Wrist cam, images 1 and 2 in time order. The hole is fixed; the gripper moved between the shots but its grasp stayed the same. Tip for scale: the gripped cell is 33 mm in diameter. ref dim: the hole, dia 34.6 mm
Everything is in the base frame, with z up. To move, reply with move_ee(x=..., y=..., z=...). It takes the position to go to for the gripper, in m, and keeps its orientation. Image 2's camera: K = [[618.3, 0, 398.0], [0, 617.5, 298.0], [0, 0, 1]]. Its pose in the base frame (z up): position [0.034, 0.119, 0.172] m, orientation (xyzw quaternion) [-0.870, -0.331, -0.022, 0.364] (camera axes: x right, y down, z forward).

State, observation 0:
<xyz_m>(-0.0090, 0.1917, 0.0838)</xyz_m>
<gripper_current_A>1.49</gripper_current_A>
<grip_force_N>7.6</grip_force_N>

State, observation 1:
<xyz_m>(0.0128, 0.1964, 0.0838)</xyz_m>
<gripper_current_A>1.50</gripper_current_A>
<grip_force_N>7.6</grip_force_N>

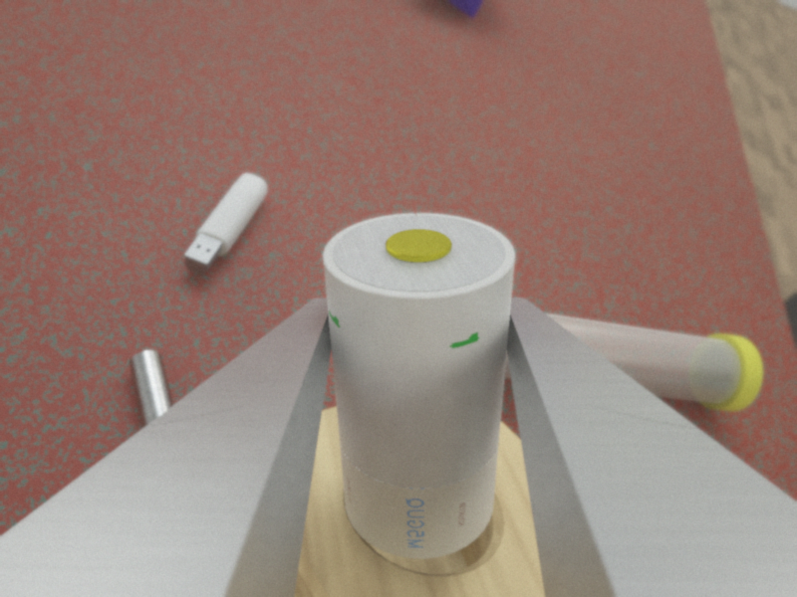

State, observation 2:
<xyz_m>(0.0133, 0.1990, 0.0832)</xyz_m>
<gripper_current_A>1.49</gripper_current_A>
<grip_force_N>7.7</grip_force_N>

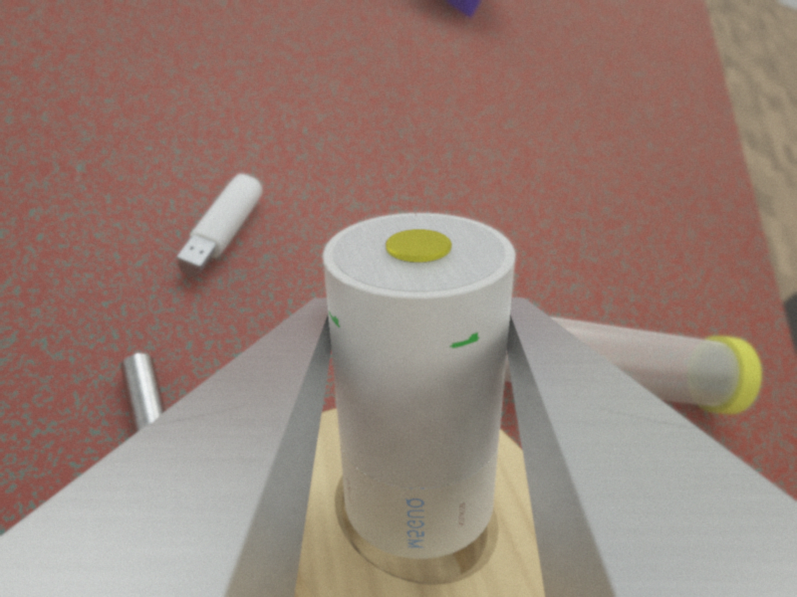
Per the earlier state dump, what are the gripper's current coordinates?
(0.0133, 0.1990, 0.0832)
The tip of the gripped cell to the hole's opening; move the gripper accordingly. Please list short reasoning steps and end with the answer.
Now at (0.0133, 0.1990, 0.0832)
Move by (0.0016, 0.0007, -0.0064)
x: 0.0133 + 0.0016 = 0.0149
y: 0.1990 + 0.0007 = 0.1997
z: 0.0832 - 0.0064 = 0.0768
Final answer: move_ee(x=0.0149, y=0.1997, z=0.0768)
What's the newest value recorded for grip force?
7.7 N
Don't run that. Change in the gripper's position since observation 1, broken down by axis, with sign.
(0.0005, 0.0026, -0.0006)
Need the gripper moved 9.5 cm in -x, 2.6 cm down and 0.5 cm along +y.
move_ee(x=-0.0817, y=0.2040, z=0.0572)
